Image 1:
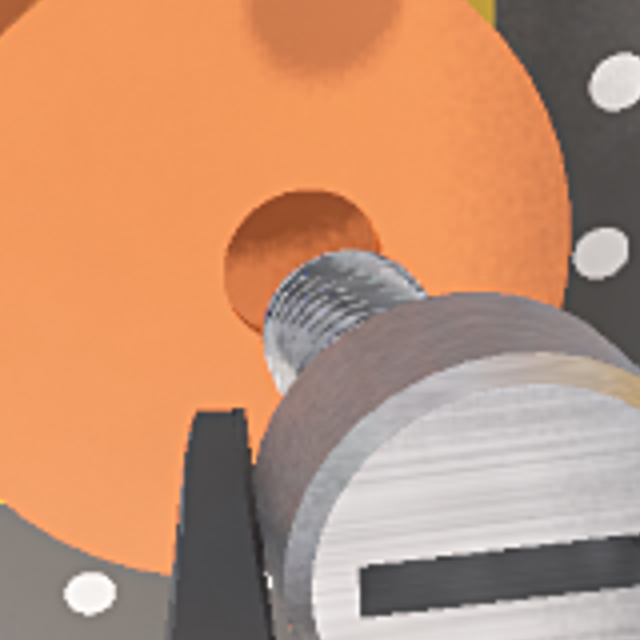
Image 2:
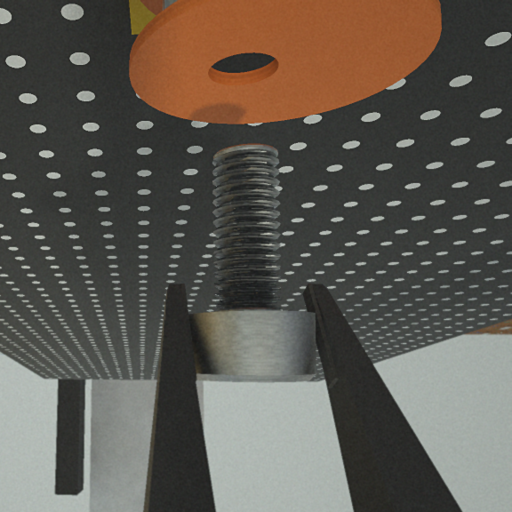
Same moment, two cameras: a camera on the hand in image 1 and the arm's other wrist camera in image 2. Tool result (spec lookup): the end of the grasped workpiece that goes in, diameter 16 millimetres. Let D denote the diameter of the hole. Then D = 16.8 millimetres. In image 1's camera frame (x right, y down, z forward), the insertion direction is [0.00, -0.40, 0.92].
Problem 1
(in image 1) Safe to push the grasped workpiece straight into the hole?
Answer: Yes. It's lined up and straight, so push it straight in.
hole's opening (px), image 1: [302, 268]
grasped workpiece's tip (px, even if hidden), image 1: [342, 326]
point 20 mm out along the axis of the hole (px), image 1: [342, 325]
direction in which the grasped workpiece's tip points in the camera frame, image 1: [0.00, -0.40, 0.92]
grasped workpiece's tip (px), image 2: [245, 154]
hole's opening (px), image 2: [242, 69]
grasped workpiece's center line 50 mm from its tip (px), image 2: [248, 358]
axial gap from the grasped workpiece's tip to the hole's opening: 21.0 mm
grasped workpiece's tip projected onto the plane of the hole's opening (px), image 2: [243, 70]
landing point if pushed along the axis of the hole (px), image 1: [300, 266]
